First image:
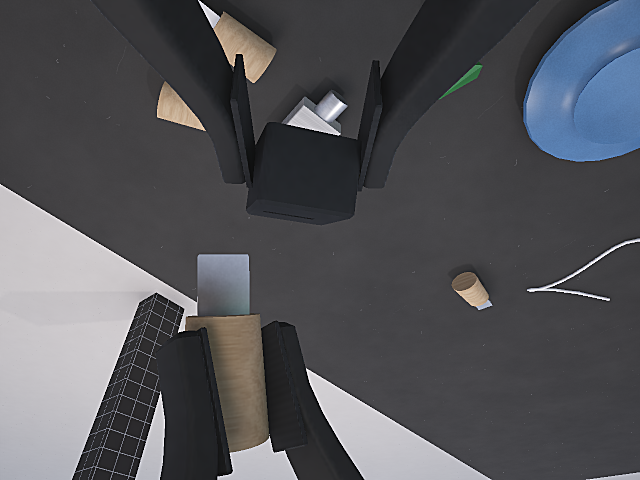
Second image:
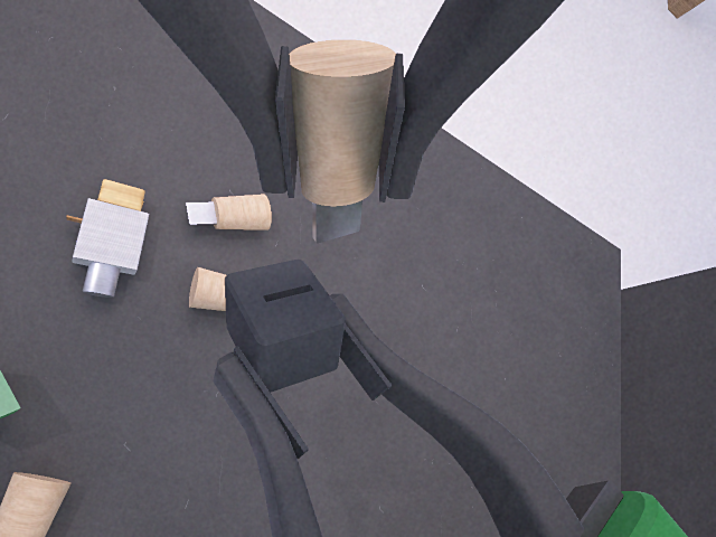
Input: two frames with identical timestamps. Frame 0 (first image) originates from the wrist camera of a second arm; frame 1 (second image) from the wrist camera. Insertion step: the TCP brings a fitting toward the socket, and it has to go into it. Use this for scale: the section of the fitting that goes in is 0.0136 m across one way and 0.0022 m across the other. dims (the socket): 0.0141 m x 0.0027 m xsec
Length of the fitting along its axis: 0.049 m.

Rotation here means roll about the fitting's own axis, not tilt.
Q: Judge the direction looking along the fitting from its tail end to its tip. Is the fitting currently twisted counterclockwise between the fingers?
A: yes

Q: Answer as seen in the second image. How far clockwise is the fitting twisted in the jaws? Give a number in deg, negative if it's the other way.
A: -27

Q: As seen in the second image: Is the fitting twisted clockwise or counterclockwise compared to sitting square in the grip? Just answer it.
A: counterclockwise

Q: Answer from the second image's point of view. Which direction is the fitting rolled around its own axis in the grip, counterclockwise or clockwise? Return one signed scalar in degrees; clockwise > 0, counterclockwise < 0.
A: -27
